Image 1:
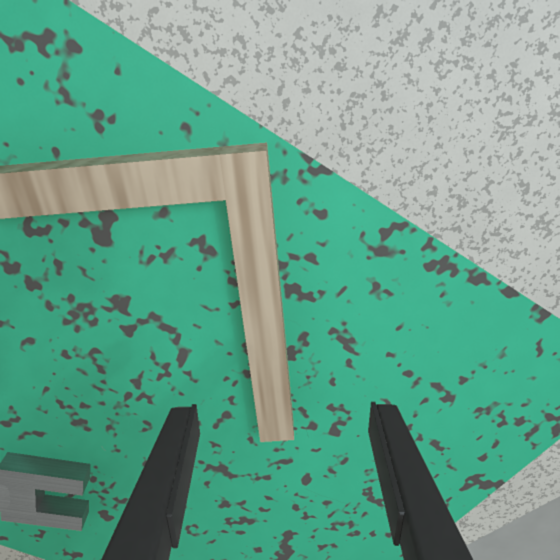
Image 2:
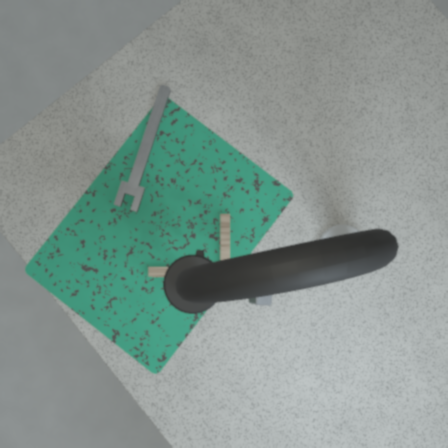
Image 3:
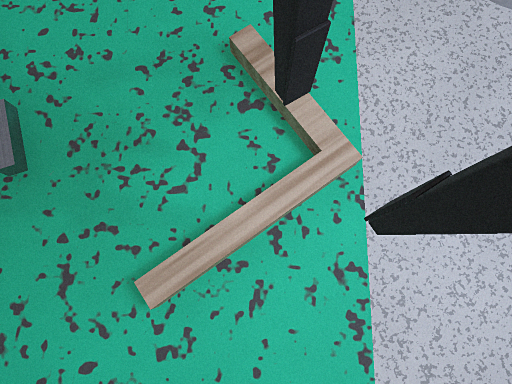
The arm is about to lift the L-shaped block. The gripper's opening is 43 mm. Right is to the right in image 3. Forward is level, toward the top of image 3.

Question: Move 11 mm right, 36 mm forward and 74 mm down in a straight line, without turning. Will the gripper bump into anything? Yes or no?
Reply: No
